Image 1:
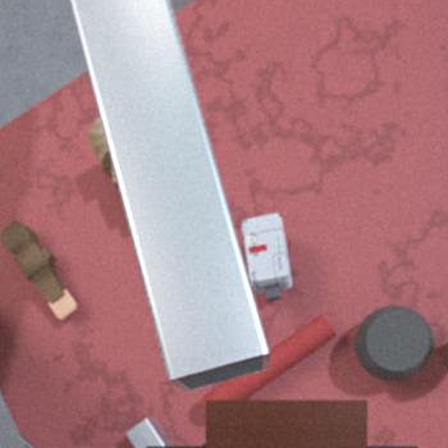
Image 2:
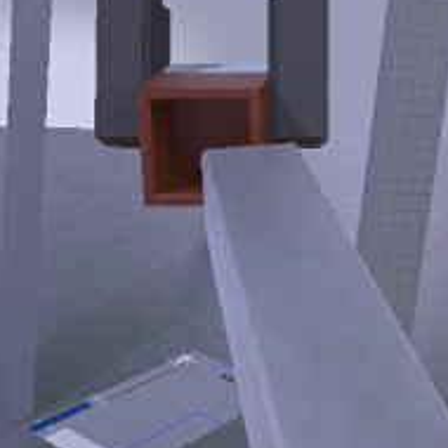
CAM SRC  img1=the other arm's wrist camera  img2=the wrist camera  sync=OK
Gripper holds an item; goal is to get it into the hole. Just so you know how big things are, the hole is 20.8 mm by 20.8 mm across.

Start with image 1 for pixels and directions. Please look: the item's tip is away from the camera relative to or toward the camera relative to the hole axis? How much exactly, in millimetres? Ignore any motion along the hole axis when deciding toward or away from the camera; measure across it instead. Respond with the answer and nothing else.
Away, 8.0 mm

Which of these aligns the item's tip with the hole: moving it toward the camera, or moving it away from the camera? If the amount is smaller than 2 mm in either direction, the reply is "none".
Toward

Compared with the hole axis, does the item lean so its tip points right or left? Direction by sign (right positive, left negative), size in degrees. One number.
15

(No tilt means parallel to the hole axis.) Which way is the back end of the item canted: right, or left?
It's canted left.

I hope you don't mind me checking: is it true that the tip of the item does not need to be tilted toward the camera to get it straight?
Yes

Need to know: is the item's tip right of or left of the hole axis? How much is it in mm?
Left, 11.5 mm
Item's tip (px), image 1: (223, 374)
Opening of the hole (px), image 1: (281, 401)
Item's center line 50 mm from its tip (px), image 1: (164, 156)
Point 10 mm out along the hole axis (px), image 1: (281, 348)
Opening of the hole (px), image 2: (200, 148)
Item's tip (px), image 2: (252, 191)
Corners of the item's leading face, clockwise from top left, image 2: (200, 149), (298, 142), (300, 230), (206, 240)
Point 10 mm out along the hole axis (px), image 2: (190, 160)
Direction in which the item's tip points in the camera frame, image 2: [-0.27, -0.30, 0.91]
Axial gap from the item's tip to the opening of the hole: 5.8 mm
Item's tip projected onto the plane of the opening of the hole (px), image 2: (256, 183)
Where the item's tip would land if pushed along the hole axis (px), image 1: (223, 402)
